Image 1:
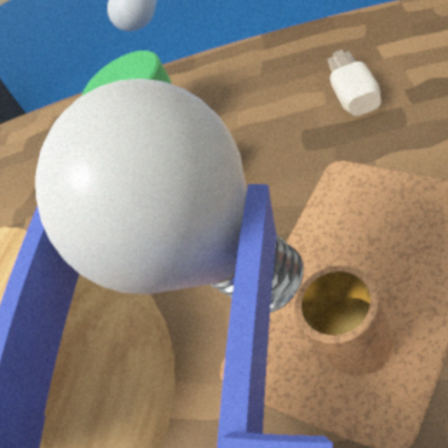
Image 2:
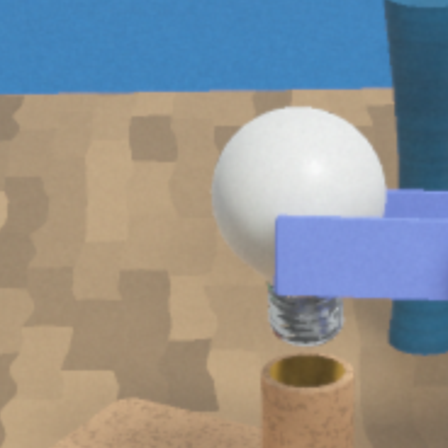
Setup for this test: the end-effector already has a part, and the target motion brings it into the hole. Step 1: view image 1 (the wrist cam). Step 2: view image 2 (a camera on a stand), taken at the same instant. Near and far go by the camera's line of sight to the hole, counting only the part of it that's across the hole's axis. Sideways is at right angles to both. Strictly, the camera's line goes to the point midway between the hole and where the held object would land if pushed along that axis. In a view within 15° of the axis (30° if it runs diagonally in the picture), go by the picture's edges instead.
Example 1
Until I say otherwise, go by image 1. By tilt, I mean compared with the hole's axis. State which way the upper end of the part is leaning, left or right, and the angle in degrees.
Left, 17 degrees
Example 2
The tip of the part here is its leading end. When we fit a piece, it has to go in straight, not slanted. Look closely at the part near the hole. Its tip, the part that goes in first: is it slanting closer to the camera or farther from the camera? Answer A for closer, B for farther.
A
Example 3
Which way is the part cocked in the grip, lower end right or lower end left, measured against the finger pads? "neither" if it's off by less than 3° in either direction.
Right
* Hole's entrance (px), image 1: [335, 302]
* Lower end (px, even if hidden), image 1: [275, 279]
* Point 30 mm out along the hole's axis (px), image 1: [301, 242]
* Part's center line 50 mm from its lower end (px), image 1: [91, 148]
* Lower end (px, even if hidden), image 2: [306, 323]
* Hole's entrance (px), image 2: [307, 371]
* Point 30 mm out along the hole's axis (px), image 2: [306, 252]
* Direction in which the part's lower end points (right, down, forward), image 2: [0.03, 0.67, 0.74]
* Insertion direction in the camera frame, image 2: [0.00, 0.88, 0.47]
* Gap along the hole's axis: 16.8 mm
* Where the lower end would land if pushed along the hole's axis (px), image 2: [307, 389]
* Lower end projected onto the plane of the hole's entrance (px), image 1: [297, 308]
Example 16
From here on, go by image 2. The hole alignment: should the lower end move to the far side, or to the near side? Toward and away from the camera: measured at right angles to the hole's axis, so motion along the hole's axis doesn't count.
Far side
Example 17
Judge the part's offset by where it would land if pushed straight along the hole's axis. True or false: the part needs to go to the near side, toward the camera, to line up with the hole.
False
